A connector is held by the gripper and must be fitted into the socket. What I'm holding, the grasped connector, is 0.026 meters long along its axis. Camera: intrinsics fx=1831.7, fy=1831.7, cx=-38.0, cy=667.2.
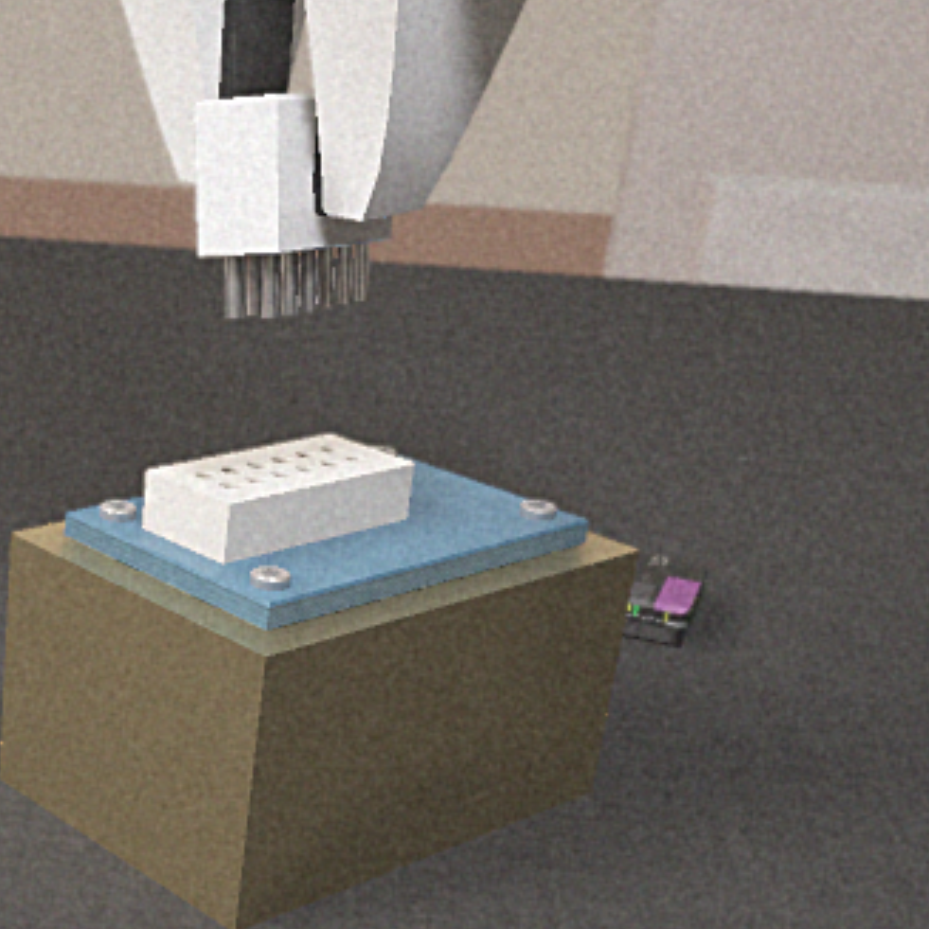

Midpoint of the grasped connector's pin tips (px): (300, 309)
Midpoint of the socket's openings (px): (282, 466)
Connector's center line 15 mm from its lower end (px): (298, 190)
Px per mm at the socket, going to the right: 6.9
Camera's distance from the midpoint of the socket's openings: 27.3 cm
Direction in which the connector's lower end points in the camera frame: [0.06, 0.97, 0.25]
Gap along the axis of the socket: 27 mm
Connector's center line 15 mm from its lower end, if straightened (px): (313, 191)
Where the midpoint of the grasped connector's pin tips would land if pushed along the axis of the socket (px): (277, 508)
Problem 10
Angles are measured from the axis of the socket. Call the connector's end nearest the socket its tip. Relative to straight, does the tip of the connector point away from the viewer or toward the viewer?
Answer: toward
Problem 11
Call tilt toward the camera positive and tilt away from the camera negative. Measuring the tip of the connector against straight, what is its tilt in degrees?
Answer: +8°
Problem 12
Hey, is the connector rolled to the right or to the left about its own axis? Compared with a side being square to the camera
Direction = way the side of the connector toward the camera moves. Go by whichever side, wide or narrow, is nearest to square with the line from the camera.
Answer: Left
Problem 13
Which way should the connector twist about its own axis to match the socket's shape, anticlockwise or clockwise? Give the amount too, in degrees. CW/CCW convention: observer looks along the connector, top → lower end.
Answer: 17 degrees clockwise
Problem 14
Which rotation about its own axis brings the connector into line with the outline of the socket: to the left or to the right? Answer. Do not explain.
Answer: Left
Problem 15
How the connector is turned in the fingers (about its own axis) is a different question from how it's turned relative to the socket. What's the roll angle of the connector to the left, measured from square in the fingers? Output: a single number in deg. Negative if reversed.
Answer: -17
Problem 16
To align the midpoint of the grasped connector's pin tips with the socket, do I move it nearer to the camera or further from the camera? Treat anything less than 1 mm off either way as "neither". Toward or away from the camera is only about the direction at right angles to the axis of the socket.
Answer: Further
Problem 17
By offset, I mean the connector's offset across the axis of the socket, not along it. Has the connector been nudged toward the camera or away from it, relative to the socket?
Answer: Toward it
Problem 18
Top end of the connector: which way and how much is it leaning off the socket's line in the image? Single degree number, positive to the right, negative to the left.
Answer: -7°
